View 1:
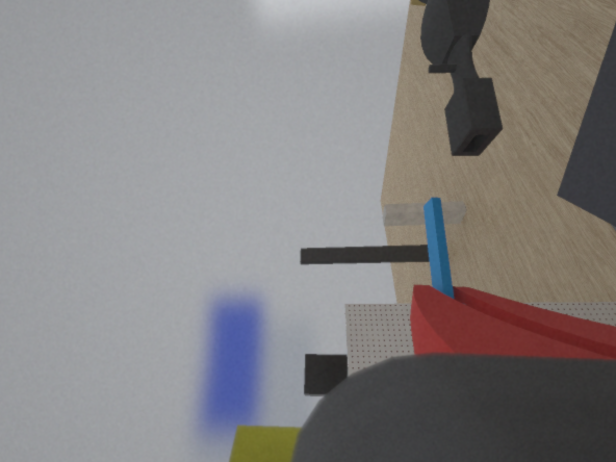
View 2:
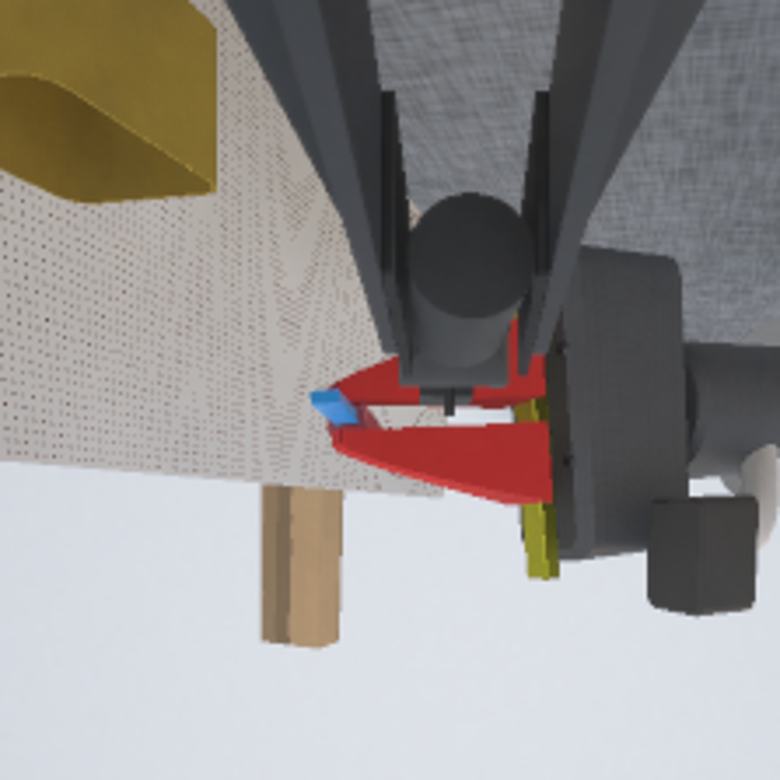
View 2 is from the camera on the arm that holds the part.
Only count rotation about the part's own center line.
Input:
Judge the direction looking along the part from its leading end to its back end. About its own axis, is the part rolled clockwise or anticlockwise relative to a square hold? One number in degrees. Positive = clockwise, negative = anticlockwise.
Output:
0
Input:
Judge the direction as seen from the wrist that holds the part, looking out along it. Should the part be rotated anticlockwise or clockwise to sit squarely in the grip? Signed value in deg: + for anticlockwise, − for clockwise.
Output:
0
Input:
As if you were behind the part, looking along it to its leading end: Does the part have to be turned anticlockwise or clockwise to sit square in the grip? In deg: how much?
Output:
0°
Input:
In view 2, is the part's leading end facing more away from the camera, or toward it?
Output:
away
